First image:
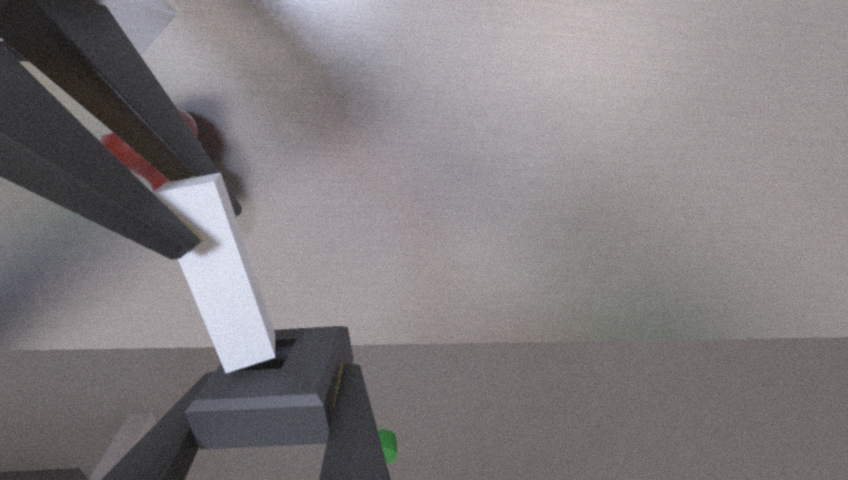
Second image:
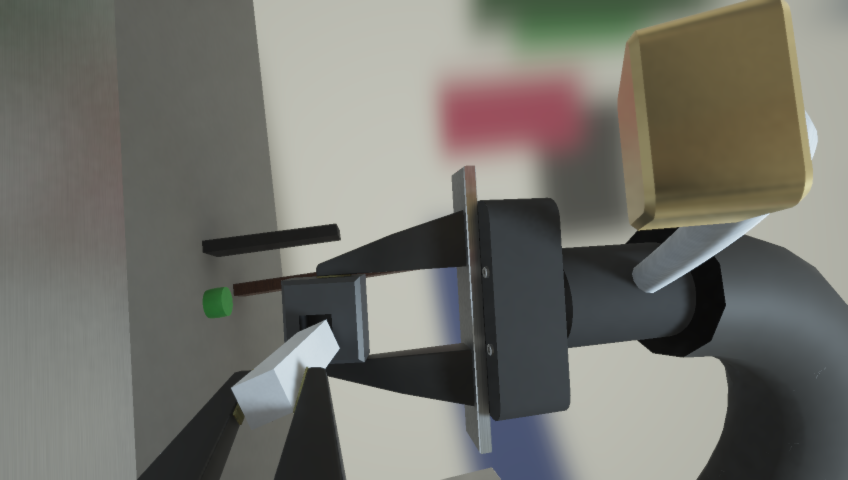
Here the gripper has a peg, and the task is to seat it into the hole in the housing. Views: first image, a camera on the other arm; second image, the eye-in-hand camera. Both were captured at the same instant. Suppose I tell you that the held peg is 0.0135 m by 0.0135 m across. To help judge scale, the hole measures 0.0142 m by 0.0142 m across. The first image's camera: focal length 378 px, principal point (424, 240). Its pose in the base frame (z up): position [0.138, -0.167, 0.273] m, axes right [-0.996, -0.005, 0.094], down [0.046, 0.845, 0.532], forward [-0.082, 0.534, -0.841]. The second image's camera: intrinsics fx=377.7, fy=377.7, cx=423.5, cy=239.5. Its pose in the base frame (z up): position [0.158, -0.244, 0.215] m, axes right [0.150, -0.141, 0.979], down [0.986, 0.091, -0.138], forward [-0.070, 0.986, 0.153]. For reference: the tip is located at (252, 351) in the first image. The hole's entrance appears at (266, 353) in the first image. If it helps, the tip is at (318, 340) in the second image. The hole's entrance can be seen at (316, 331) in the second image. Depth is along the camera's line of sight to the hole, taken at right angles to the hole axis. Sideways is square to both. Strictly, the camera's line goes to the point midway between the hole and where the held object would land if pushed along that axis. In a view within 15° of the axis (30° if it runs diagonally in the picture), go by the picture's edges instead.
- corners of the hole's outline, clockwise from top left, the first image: (253, 340), (296, 338), (281, 368), (233, 371)
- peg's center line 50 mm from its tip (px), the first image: (192, 193)
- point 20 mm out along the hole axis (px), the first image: (251, 298)
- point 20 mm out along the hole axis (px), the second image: (299, 343)
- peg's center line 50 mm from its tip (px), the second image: (266, 395)
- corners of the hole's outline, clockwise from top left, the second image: (298, 315), (331, 313), (333, 347), (300, 348)
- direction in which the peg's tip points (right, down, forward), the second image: [0.02, -0.05, 1.00]
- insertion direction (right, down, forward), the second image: [0.02, 0.01, 1.00]
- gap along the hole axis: 2.5 mm
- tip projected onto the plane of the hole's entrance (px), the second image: (320, 338)
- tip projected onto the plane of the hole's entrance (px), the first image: (254, 358)
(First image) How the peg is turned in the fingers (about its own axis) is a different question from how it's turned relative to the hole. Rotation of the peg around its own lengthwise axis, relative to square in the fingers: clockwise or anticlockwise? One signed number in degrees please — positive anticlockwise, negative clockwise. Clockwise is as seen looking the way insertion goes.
21
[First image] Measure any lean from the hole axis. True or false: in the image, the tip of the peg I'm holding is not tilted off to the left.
True
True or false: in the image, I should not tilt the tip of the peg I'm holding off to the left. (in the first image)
False
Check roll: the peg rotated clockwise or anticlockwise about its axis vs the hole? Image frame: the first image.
anticlockwise
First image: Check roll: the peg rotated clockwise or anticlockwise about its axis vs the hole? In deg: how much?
anticlockwise, 21°
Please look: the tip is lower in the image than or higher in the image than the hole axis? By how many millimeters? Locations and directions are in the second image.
lower, 3.2 mm
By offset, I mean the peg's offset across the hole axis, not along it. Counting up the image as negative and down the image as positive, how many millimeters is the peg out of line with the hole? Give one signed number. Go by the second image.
+3.2 mm
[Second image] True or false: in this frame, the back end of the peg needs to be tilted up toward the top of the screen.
True
